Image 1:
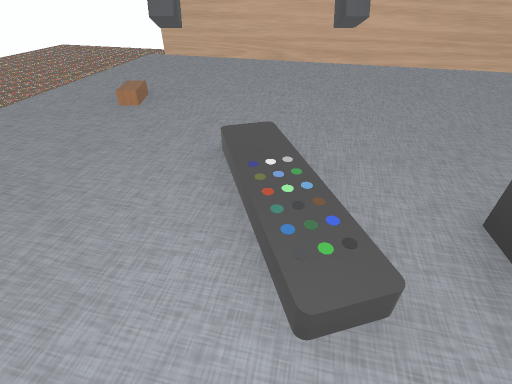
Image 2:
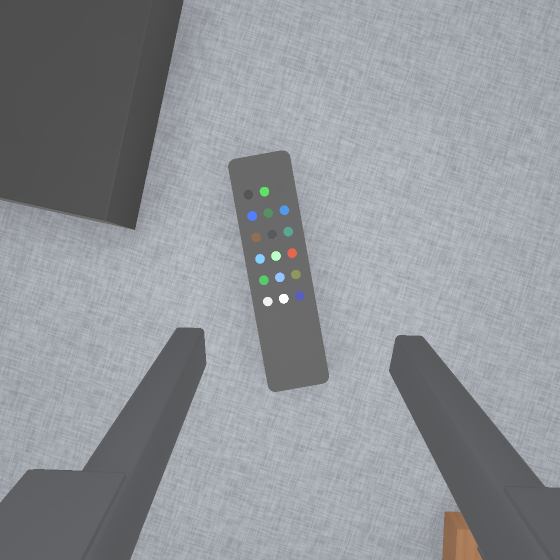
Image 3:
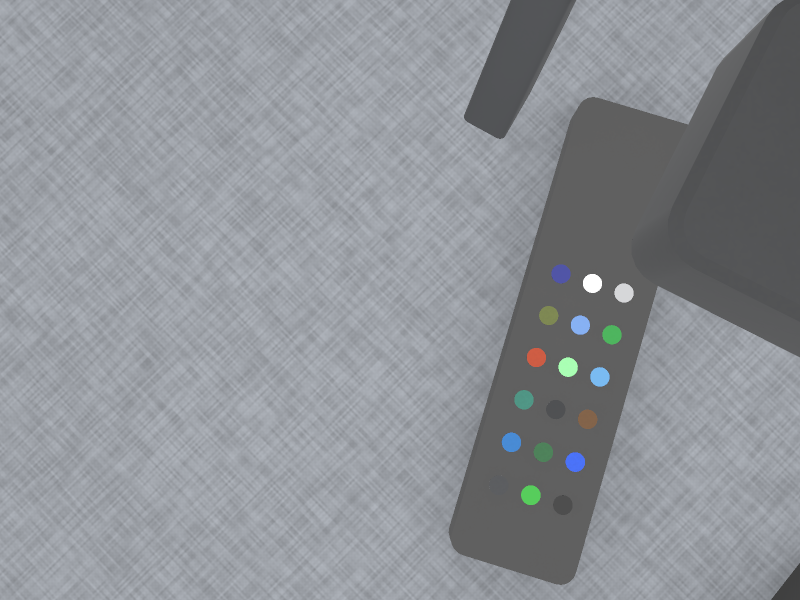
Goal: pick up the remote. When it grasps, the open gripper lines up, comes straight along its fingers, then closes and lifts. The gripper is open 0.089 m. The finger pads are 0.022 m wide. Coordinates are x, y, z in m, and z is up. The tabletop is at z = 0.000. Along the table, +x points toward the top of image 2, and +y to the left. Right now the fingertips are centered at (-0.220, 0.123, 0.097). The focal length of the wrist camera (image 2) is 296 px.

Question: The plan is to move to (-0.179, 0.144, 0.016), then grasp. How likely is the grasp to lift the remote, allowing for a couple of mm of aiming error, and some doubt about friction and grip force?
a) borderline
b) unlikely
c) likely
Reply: a
